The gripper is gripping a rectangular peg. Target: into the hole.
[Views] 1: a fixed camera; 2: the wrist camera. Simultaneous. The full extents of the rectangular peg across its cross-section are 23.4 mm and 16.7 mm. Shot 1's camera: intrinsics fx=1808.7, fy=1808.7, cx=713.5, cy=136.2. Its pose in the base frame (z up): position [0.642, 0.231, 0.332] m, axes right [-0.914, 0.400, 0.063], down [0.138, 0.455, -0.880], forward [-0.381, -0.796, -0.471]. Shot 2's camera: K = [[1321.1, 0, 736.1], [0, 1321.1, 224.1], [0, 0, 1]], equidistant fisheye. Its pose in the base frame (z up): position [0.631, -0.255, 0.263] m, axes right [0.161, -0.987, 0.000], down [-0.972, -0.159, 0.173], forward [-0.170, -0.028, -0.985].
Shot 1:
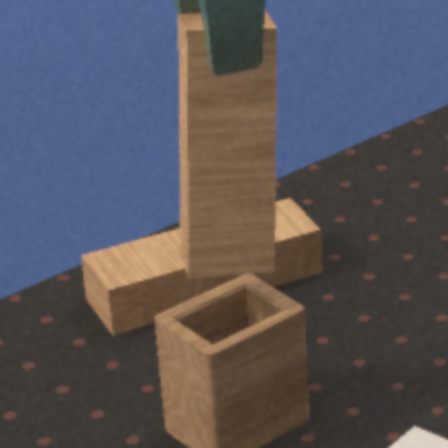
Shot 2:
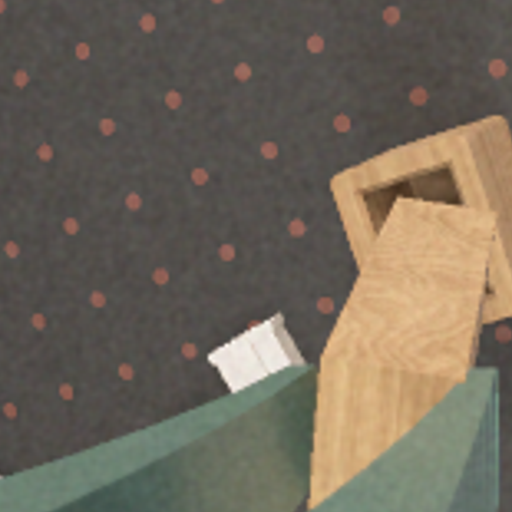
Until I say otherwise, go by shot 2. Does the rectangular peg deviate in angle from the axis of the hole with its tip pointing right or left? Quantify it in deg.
Left, 7 degrees
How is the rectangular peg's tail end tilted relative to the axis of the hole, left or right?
Right
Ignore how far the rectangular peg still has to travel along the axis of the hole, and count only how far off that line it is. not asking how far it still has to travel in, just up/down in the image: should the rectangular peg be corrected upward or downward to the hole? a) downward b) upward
b
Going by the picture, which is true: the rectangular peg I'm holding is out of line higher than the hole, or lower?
lower
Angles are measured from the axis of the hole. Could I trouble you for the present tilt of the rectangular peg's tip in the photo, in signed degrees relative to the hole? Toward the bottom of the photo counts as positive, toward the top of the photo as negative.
-6°
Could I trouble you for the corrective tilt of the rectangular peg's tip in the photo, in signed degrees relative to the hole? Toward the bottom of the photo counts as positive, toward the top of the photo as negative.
+6°
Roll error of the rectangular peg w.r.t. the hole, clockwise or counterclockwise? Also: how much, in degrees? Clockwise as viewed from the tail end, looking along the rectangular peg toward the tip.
Clockwise, 28 degrees
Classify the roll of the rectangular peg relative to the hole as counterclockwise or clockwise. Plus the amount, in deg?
Clockwise, 28 degrees
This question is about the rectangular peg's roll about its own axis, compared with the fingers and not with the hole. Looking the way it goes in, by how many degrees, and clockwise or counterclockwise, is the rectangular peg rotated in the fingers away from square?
It's rotated 11° clockwise away from square.
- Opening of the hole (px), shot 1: (229, 312)
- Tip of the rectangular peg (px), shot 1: (227, 263)
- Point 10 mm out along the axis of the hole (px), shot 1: (227, 283)
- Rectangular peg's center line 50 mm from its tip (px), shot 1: (227, 94)
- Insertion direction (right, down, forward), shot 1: [-0.06, 0.88, 0.47]
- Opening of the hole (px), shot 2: (425, 244)
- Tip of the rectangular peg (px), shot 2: (438, 271)
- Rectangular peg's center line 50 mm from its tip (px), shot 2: (403, 389)
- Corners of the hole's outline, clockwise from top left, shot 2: (360, 195), (448, 166), (491, 294), (403, 320)
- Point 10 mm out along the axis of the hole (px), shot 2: (411, 255)
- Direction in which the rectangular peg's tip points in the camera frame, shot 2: [-0.12, -0.28, 0.95]
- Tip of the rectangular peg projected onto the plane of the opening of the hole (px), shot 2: (454, 256)
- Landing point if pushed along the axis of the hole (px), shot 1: (230, 301)
